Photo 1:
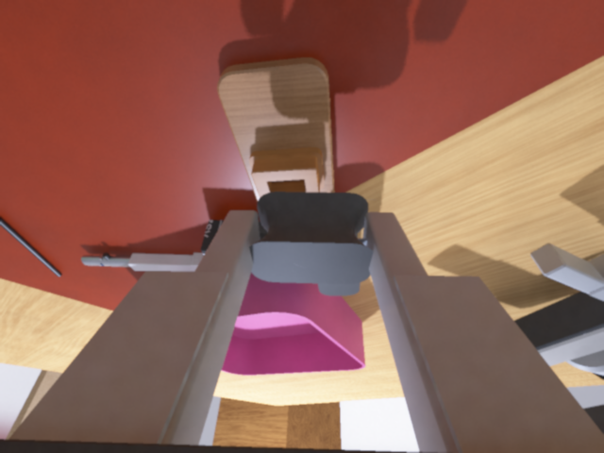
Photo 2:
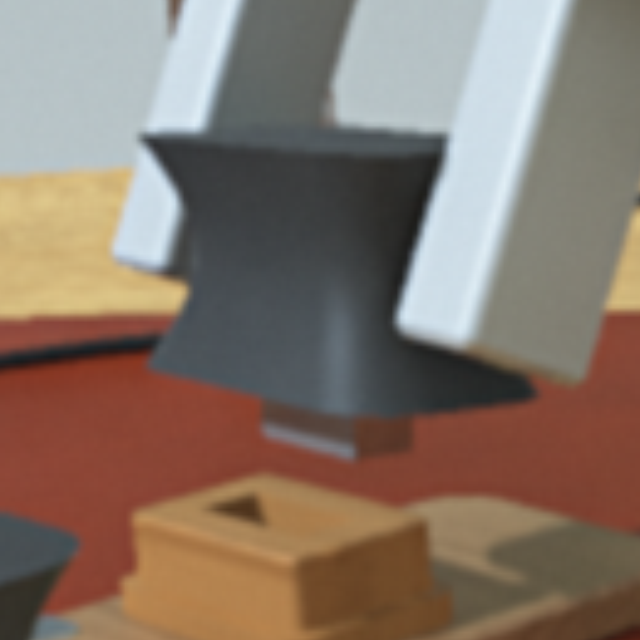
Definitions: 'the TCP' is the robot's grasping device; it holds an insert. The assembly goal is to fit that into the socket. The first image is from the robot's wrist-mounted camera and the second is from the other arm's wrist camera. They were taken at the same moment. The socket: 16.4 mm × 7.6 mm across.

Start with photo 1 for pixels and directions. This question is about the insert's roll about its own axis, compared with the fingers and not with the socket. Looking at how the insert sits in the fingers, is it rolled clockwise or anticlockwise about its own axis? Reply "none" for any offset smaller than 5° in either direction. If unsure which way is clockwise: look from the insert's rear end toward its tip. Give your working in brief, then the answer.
Across its tip, its midline runs from (294, 203) to (331, 203)
Square in the fingers, that would run from (294, 202) to (331, 203)
So it's rolled about 1° anticlockwise
Answer: none
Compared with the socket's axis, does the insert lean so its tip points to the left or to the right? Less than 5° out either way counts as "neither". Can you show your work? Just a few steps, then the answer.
Tip at (312, 203)
30 mm back along its center line: (310, 263)
If it were straight, that would be at (311, 267)
The difference has a component of 1.7 px to the left
At about 2.86 px/mm, that's 1.7 / 2.86 = 0.6 mm
Its rear end leans asin(0.6 / 30) = 1° that way, so its tip points to the right
Answer: neither
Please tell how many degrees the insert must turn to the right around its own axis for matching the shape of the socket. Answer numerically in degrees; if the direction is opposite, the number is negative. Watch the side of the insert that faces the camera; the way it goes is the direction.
-5
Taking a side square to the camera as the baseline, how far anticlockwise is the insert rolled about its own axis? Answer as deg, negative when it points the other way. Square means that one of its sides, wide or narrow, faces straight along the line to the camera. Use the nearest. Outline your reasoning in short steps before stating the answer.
Across its tip, its midline runs from (294, 203) to (331, 203)
Square to the camera, that would run from (294, 202) to (331, 204)
So it's rolled about 2° anticlockwise
Answer: 2
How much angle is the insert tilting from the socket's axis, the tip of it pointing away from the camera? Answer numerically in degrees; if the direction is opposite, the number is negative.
5
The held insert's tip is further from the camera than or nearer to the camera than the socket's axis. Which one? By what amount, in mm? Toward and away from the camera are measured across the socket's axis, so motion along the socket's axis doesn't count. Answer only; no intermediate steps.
nearer, 1.1 mm
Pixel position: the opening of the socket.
(286, 186)
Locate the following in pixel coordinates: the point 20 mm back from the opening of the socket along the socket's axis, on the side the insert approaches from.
(283, 223)
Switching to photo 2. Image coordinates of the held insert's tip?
(336, 443)
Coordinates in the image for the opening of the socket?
(277, 513)
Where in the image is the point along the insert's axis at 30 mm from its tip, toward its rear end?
(330, 142)
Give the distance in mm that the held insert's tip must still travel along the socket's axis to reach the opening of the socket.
9.6 mm
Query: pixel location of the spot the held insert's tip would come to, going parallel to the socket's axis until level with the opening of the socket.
(343, 535)
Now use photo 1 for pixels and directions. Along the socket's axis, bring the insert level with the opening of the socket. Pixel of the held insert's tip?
(313, 186)
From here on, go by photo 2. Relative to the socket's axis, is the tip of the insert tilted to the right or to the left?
left
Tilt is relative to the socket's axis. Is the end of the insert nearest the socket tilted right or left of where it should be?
left
